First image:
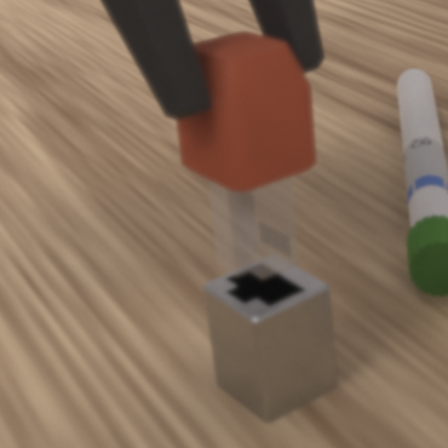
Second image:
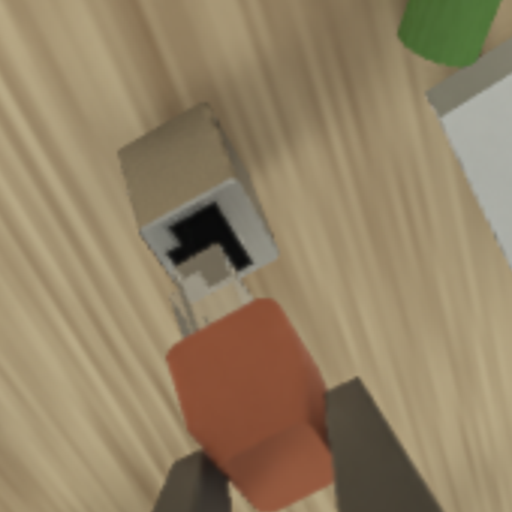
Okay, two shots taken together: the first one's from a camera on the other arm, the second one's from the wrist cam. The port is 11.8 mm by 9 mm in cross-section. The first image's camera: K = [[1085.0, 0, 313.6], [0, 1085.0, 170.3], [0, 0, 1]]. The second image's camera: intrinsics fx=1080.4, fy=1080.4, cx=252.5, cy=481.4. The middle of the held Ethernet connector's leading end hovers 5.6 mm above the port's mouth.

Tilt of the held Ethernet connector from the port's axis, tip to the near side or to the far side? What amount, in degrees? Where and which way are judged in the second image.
far side, 1°

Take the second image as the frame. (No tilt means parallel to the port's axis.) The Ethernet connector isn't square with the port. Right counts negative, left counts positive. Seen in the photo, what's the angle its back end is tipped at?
-2°

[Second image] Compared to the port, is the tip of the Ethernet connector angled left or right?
Left.

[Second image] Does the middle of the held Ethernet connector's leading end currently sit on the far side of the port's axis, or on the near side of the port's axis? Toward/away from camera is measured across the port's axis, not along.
far side
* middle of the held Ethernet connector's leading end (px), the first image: (258, 259)
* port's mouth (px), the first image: (265, 284)
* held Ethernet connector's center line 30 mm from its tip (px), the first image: (238, 65)
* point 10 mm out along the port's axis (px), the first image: (258, 226)
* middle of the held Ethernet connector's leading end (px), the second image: (214, 286)
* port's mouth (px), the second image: (212, 245)
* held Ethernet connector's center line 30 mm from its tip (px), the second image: (277, 451)
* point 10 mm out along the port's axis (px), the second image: (228, 294)
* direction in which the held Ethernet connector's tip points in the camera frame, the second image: [-0.25, -0.72, 0.65]
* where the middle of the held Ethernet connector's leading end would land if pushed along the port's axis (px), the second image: (206, 259)
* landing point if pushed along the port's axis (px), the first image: (261, 292)

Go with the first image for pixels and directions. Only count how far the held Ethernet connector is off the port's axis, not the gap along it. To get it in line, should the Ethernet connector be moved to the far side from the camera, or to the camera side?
To the far side from the camera, 2 mm.

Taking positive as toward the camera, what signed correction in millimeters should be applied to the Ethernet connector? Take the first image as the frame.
-2 mm
